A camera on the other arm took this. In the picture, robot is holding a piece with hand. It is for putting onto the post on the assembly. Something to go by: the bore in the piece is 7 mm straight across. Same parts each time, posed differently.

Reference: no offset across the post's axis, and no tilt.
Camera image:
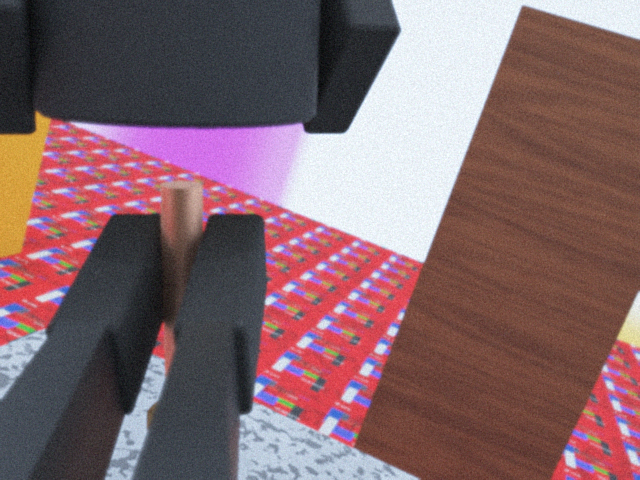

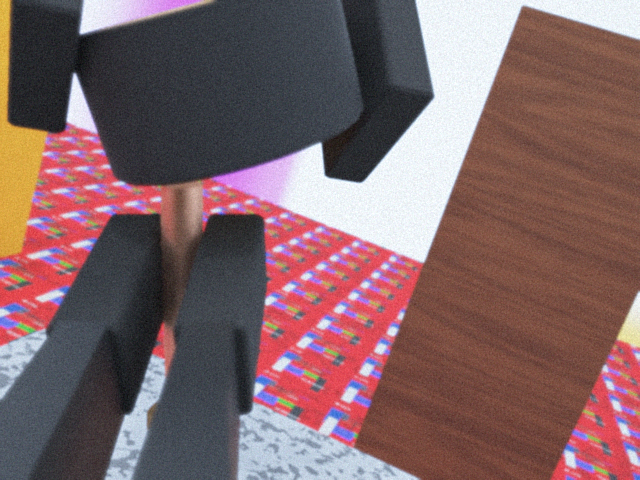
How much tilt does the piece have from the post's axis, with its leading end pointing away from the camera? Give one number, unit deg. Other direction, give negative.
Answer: 5
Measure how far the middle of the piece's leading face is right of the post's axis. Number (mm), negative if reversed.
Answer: 9.3
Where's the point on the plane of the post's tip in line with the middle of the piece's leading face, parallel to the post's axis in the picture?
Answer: [239, 180]

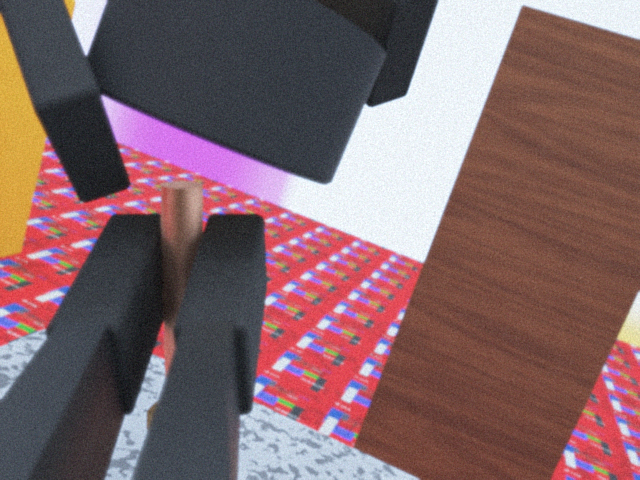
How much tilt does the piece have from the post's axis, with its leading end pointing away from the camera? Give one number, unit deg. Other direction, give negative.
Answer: -4
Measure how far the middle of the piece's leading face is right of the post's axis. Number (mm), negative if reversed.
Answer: 4.4
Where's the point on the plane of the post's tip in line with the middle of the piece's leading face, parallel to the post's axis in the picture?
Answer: [209, 183]

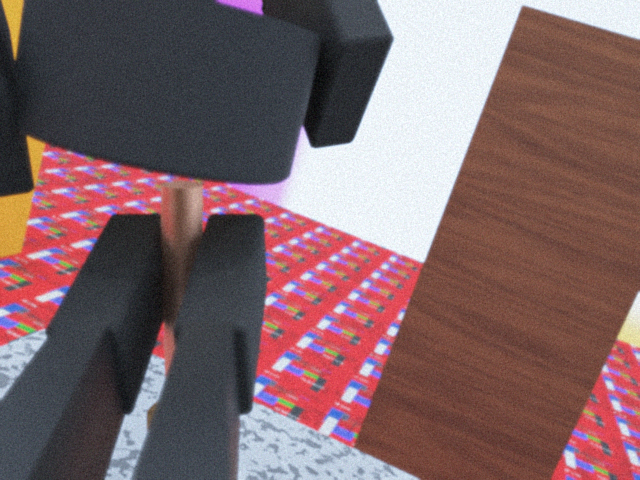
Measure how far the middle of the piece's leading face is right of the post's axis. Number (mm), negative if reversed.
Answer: -3.8
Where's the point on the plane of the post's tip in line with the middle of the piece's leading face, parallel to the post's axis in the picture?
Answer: [157, 186]
